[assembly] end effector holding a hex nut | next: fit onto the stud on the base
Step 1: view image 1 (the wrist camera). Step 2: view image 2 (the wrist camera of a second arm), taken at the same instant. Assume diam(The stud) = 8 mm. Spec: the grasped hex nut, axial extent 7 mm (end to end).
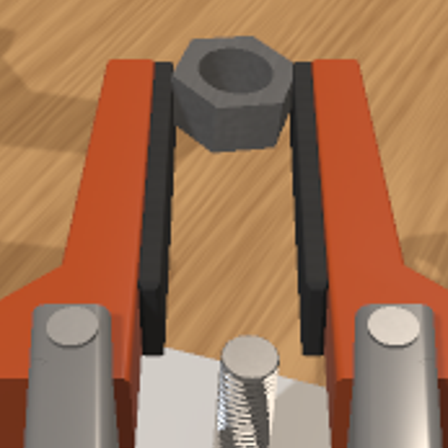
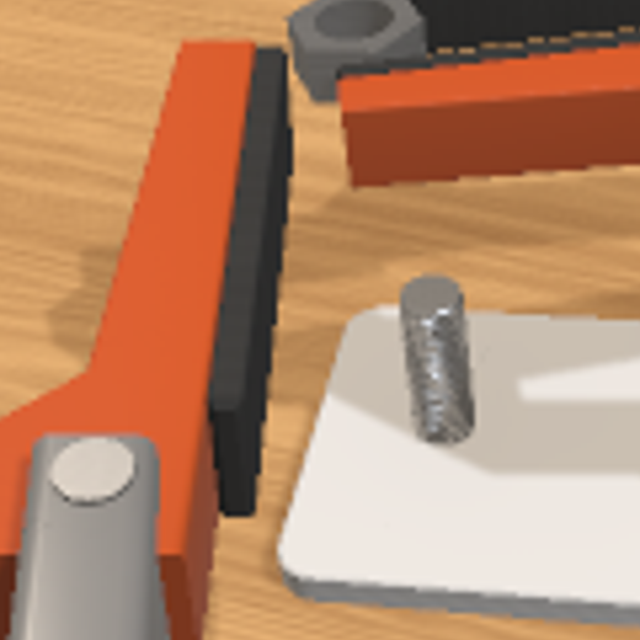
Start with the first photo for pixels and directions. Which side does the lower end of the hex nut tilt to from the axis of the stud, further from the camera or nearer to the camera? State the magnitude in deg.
0°
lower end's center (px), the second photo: (360,73)
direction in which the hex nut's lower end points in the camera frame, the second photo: [0.07, 0.82, 0.57]
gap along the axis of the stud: 36 mm
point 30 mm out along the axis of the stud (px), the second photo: (408,90)
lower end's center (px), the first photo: (229,116)

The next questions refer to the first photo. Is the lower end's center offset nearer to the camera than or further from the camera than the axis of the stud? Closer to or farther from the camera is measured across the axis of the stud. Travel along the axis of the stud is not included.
further

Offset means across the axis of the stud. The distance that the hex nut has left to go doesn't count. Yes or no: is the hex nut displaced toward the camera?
No
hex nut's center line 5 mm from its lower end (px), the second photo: (355,33)
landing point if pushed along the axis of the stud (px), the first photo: (213,326)
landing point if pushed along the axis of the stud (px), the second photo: (392,326)
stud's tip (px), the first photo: (250,356)
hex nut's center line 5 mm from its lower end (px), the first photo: (234,82)
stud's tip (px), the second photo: (430,294)

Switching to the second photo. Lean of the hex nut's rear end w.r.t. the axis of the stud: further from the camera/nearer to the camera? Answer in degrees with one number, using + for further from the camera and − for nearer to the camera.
3
